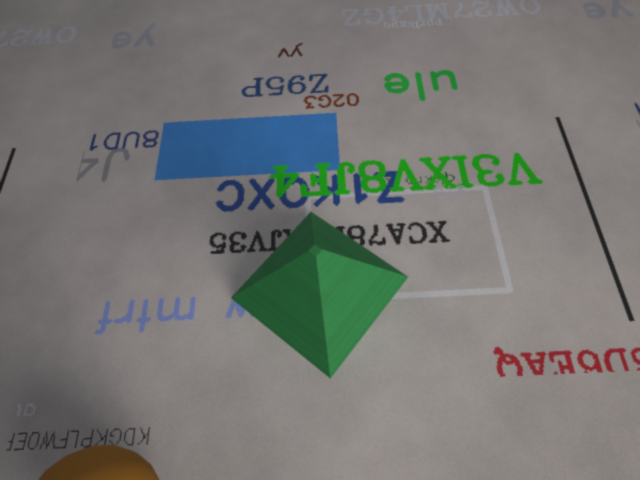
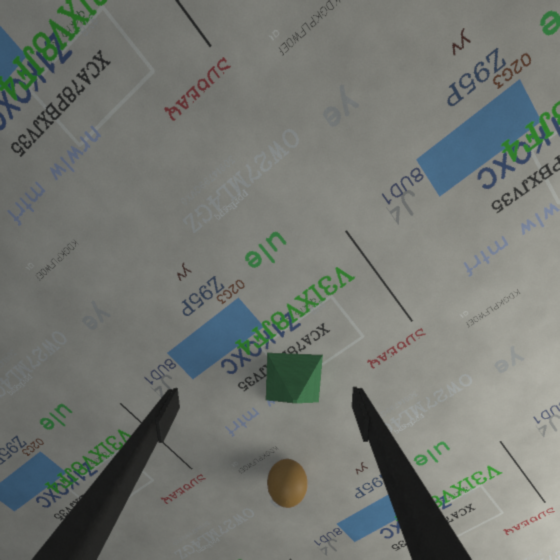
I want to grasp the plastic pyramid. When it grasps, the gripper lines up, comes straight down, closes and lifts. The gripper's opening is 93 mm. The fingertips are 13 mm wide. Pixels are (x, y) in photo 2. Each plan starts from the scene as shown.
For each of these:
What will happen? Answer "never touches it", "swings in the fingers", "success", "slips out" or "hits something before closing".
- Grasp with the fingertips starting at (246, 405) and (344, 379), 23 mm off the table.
slips out
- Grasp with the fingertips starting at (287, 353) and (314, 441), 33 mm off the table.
slips out
